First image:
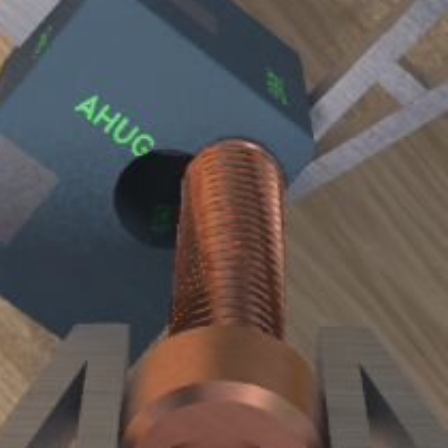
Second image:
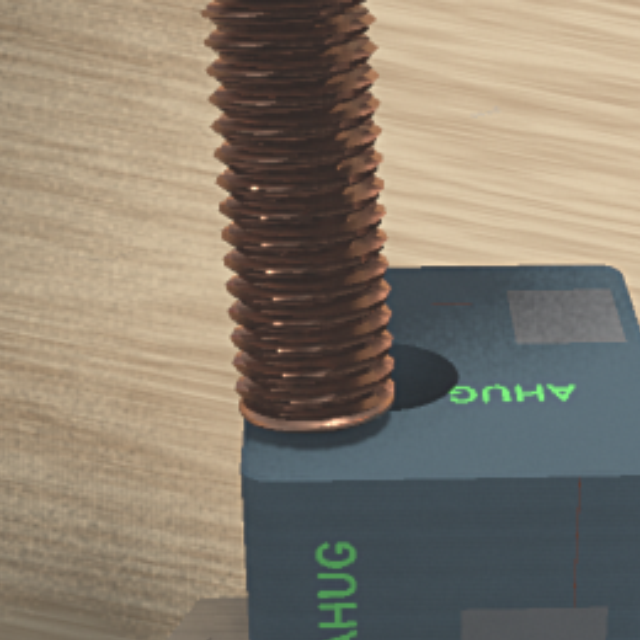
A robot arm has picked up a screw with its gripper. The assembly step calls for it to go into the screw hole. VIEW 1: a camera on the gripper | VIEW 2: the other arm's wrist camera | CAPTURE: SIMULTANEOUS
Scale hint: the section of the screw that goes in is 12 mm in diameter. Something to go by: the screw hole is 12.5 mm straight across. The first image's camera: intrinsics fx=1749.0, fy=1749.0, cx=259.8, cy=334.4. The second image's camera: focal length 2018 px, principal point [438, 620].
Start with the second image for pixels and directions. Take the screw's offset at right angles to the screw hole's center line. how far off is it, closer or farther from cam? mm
closer, 7 mm
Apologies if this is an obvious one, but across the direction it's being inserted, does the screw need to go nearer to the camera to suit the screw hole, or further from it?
further
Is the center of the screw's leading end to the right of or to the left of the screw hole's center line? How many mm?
5 mm left
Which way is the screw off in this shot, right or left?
It's off to the left.
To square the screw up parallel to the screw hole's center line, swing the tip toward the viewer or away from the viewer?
Away
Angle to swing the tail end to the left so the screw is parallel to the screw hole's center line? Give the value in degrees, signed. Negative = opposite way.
-2.4
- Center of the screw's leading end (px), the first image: [233, 184]
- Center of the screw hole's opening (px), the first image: [167, 199]
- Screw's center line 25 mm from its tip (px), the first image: [229, 288]
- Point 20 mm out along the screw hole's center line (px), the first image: [162, 265]
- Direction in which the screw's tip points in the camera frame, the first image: [0.01, -0.51, 0.86]
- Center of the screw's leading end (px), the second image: [316, 406]
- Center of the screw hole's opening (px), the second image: [377, 376]
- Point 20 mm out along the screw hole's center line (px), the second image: [375, 123]
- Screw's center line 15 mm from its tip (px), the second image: [302, 208]
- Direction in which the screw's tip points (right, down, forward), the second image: [0.04, 0.89, 0.45]
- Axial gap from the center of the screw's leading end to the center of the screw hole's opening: 1 mm
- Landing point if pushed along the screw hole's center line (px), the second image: [316, 415]
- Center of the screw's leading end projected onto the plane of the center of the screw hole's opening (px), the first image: [233, 182]
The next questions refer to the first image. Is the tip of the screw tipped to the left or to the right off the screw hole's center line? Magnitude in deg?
1.5 degrees right
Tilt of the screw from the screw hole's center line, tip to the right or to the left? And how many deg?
1.5 degrees right
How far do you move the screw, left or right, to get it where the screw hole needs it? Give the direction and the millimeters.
8 mm left
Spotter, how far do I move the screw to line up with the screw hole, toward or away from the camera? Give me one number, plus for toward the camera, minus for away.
-2 mm
